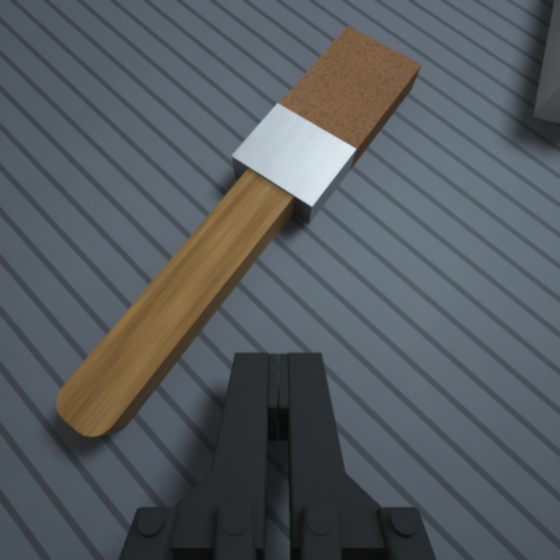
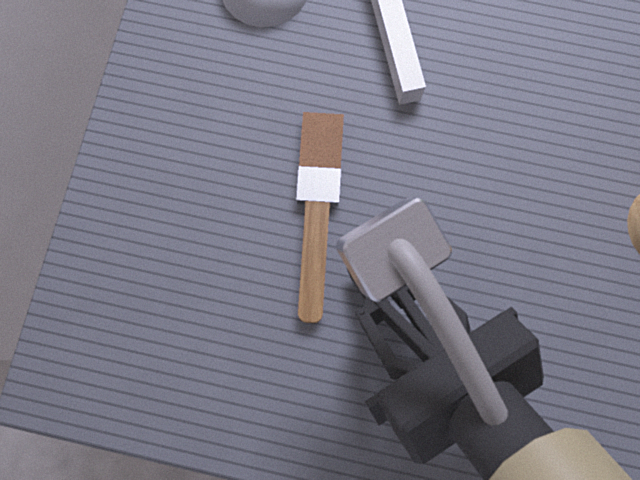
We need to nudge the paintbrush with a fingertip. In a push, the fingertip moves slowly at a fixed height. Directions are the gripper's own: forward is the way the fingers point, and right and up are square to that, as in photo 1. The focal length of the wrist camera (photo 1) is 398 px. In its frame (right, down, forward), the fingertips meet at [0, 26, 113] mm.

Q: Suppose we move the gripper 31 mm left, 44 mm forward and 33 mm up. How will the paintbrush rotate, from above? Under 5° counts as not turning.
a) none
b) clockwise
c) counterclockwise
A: b

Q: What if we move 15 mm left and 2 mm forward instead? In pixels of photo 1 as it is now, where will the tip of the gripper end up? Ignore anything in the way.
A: [226, 364]
